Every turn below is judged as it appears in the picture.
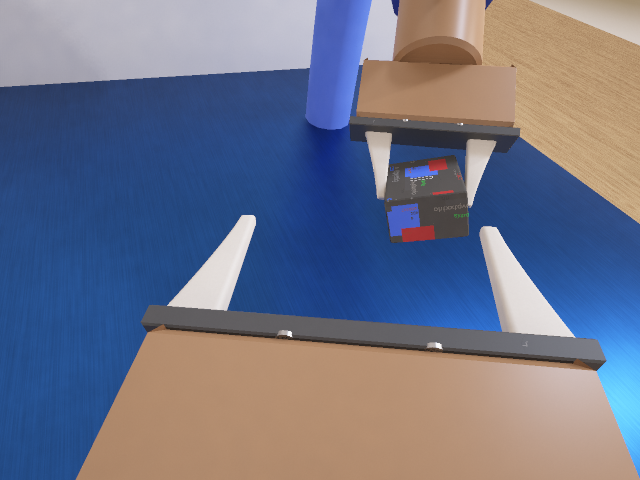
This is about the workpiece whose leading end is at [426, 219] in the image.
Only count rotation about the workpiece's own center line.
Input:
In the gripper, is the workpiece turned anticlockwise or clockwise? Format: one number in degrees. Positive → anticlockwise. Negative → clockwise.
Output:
14
